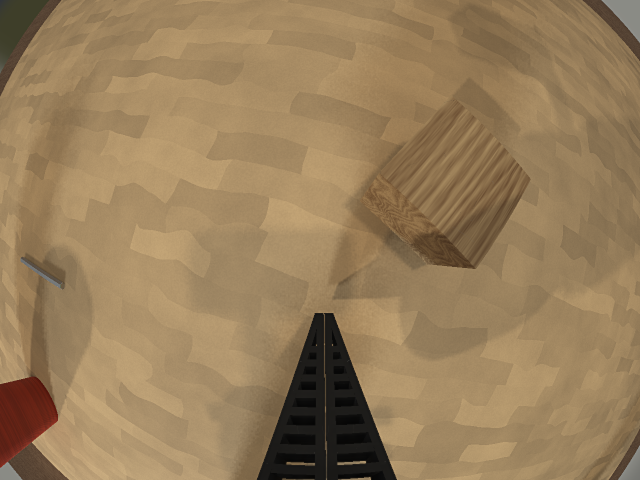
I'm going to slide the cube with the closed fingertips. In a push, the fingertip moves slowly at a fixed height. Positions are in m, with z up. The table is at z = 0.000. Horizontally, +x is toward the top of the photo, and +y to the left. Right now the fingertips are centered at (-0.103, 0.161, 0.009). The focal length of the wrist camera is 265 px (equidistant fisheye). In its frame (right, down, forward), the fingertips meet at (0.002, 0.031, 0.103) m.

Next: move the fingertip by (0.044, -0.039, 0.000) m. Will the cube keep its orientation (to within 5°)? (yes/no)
yes

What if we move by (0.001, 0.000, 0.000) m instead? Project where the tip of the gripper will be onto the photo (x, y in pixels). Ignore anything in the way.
(324, 315)
